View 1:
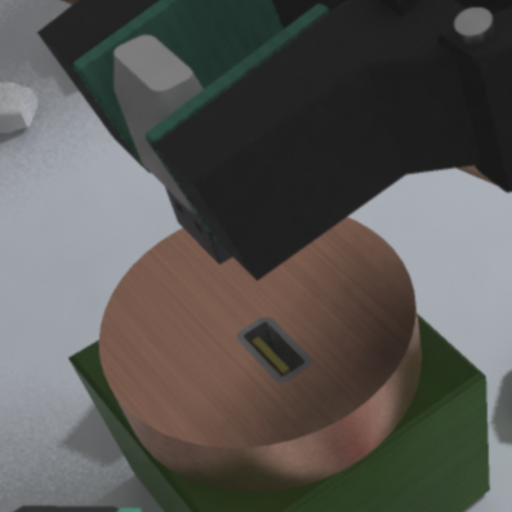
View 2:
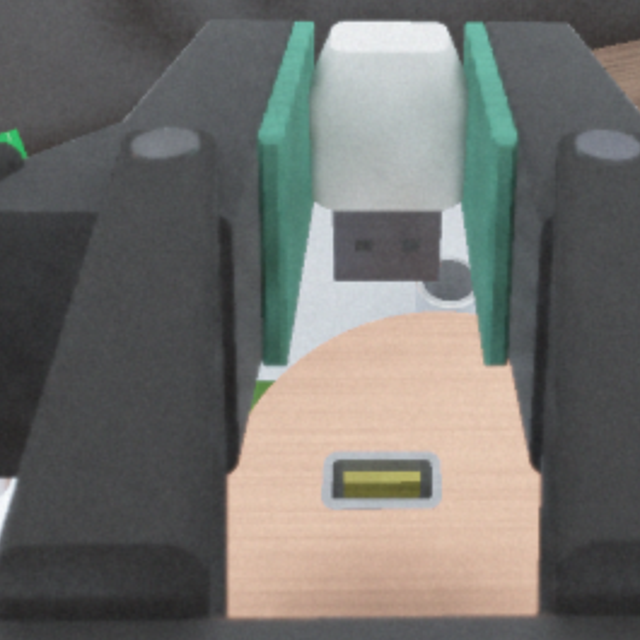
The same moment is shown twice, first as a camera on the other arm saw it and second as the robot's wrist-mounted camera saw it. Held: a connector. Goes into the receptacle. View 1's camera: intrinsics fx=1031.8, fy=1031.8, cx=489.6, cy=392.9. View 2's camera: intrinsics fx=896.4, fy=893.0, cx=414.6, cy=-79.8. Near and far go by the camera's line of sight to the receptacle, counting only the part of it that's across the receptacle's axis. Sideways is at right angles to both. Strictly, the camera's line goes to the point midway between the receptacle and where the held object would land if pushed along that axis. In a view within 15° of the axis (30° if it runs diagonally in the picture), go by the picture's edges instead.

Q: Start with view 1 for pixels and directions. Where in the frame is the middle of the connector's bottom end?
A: (211, 236)
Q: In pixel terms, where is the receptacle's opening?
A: (273, 348)
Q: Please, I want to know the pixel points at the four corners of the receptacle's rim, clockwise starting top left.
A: (242, 335), (265, 321), (306, 362), (282, 377)
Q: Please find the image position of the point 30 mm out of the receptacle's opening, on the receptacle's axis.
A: (237, 228)
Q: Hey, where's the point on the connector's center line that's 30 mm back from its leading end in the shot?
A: (155, 71)
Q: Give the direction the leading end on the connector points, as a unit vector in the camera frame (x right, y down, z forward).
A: [0.02, 0.58, 0.81]
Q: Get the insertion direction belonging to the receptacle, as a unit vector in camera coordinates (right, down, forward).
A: [0.02, 0.58, 0.81]
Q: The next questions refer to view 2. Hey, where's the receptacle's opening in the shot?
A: (381, 479)
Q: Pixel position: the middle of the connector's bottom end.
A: (386, 268)
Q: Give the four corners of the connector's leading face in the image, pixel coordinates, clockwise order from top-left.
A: (336, 253), (437, 254), (439, 283), (333, 283)
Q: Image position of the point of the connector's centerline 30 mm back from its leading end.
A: (389, 47)
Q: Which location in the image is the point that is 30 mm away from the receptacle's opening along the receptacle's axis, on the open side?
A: (383, 303)
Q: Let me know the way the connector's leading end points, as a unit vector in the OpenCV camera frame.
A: [-0.02, 0.91, 0.41]
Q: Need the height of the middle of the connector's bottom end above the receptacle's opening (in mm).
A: 30.9 mm
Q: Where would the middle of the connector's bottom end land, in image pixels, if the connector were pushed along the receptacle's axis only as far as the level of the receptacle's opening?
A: (384, 447)
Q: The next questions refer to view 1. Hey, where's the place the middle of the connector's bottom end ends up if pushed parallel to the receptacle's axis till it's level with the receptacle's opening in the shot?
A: (252, 360)
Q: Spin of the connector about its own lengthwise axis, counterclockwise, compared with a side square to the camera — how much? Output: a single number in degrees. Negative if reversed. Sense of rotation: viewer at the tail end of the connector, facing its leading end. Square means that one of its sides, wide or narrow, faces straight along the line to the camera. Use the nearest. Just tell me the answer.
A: 19.4
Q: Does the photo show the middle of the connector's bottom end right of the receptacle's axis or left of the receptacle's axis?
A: Left
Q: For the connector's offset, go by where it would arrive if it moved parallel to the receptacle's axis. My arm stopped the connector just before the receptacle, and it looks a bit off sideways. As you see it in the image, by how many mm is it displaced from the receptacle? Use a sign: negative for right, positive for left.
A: +4.1 mm
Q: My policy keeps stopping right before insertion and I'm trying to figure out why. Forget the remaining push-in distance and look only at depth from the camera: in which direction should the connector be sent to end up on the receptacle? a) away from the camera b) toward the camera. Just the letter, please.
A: a
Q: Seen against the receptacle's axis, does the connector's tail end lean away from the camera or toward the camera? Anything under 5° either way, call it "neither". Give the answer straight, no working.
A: neither
